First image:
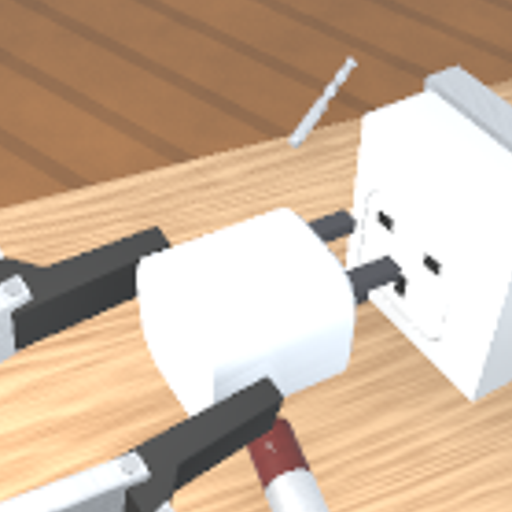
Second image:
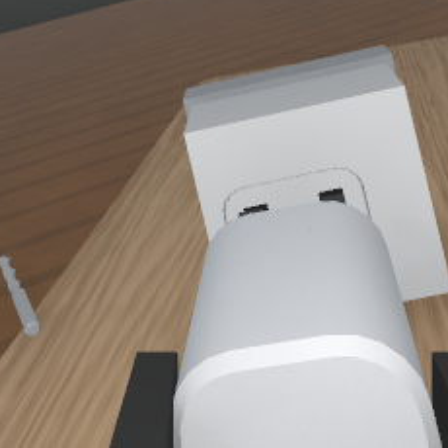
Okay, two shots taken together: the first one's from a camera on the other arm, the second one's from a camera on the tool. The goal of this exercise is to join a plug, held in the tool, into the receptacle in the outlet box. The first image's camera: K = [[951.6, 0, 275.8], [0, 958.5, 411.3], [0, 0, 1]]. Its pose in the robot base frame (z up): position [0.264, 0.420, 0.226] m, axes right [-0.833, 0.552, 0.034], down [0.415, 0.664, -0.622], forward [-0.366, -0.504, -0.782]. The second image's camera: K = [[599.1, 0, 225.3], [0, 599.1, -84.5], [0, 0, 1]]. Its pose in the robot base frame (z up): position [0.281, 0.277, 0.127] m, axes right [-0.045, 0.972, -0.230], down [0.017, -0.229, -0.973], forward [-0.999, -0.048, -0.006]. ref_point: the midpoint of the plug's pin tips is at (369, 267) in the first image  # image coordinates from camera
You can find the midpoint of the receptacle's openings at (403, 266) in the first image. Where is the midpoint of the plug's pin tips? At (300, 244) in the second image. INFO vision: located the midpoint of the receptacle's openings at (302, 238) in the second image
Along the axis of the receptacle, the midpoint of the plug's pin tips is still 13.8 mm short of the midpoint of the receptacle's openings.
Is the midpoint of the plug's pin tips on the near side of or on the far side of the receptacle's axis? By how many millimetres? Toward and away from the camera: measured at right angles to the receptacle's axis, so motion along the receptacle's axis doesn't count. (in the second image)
Near side, 6.2 mm
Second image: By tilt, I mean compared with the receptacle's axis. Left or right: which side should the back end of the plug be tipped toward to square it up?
Right
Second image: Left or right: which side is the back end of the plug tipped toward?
Left
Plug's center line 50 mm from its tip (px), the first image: (215, 329)
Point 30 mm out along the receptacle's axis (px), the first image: (322, 304)
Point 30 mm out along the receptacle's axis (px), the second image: (312, 307)
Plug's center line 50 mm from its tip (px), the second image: (307, 404)
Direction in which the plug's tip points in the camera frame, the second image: [0.10, -0.04, 0.99]
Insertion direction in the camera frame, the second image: [0.05, -0.02, 1.00]
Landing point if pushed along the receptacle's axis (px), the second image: (297, 216)
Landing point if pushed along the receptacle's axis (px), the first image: (406, 250)
